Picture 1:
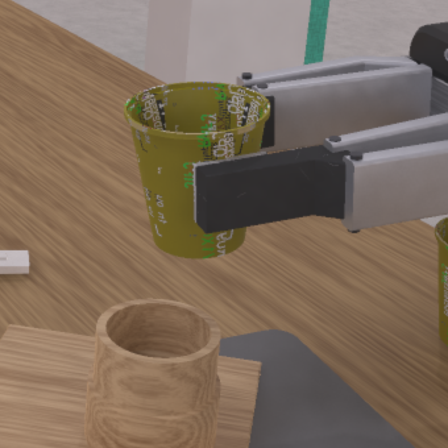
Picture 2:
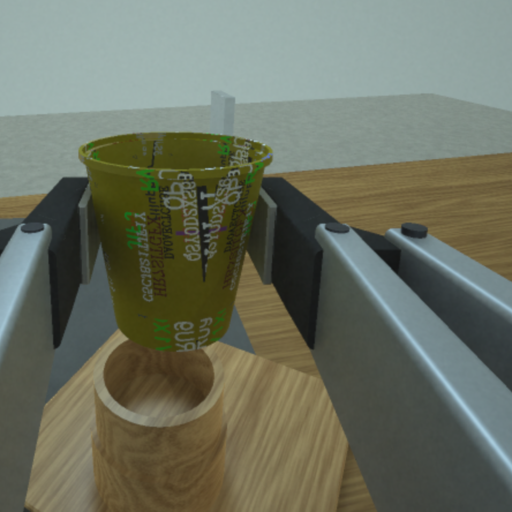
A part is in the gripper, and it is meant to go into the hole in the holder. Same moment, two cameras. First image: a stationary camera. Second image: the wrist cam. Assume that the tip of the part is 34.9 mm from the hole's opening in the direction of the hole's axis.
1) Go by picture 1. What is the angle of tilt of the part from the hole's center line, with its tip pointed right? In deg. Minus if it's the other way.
+6
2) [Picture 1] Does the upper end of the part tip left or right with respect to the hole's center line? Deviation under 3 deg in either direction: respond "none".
Left
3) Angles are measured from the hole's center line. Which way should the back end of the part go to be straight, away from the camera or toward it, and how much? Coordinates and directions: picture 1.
Away from the camera, 2 degrees.
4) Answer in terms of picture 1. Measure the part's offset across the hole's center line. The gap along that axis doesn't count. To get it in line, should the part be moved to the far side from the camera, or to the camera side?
To the camera side, 9.5 mm.
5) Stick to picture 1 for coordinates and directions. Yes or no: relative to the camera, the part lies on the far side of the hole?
Yes
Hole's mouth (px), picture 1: (158, 329)
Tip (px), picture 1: (199, 236)
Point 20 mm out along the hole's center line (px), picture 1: (162, 281)
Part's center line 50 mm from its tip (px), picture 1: (197, 111)
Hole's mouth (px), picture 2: (158, 370)
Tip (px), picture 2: (172, 316)
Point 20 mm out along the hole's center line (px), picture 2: (158, 324)
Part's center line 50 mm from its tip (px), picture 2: (174, 154)
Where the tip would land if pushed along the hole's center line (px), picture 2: (171, 404)
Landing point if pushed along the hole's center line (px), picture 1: (191, 319)
